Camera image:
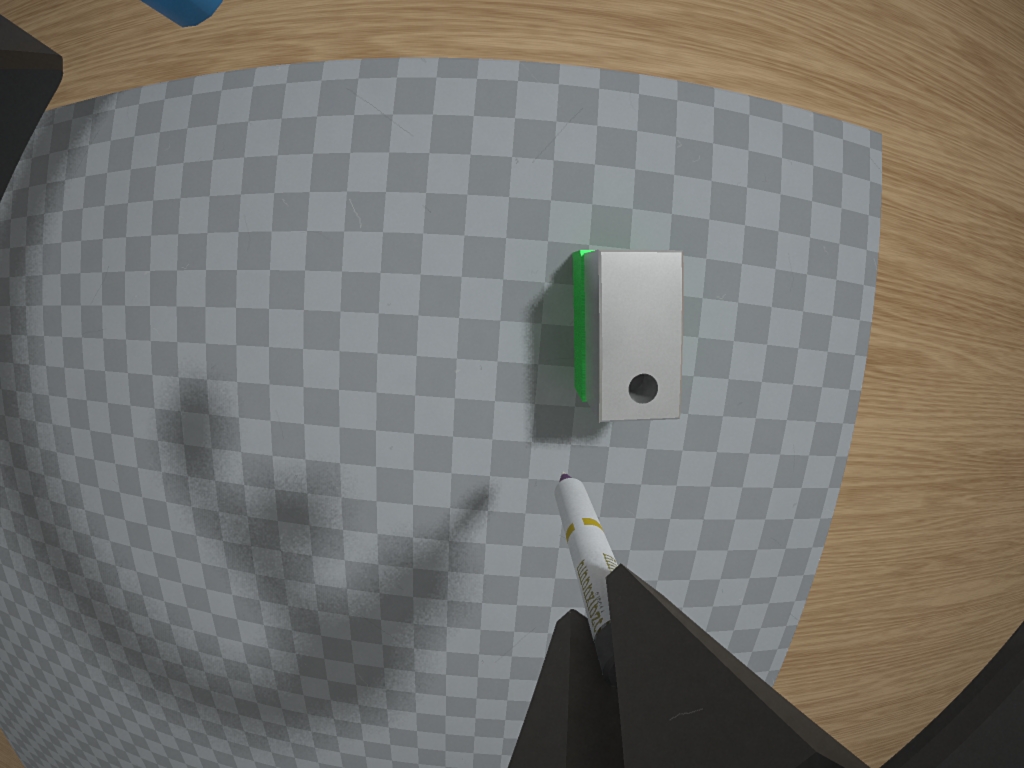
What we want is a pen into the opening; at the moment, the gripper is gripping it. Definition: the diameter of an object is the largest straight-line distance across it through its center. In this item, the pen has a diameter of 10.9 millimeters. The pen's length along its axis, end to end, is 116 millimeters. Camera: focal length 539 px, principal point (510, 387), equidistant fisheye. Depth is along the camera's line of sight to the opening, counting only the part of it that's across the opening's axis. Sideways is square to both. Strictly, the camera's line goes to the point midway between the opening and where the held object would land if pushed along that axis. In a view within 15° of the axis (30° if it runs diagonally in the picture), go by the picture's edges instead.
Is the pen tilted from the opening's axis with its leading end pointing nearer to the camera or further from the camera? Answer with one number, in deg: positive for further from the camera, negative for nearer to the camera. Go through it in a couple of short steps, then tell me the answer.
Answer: If it were straight, the pen would be seen about 22° from end-on
It's seen about 21° from end-on
Its back end leans 22 - 21 = 1° nearer to the camera, so its leading end points further from the camera
So: 1

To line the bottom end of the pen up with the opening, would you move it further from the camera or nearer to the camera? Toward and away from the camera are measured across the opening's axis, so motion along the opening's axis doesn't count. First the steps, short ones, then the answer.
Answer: Leading end at (563, 473), opening at (643, 388)
Gap along the axis ≈ 8.5 mm
Pushed straight in, it lands at (561, 465)
Its miss has a component of 25.4 px further from the camera
Scale that way ≈ 2.39 px/mm
Offset = 25.4 / 2.39 = 10.6 mm
So: nearer

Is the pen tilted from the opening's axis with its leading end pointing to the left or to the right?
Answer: left

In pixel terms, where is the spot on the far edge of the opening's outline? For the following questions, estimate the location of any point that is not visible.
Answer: (650, 401)

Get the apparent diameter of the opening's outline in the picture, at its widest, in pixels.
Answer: 31

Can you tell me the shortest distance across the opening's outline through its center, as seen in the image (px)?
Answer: 29

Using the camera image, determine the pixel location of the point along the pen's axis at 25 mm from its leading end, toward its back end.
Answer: (571, 497)

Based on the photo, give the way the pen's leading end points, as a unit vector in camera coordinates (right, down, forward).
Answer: [-0.02, -0.18, 0.98]

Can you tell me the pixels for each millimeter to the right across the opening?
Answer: 2.5

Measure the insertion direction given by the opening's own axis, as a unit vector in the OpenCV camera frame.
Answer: [0.00, -0.21, 0.98]

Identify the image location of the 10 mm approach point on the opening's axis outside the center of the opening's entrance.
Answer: (649, 394)
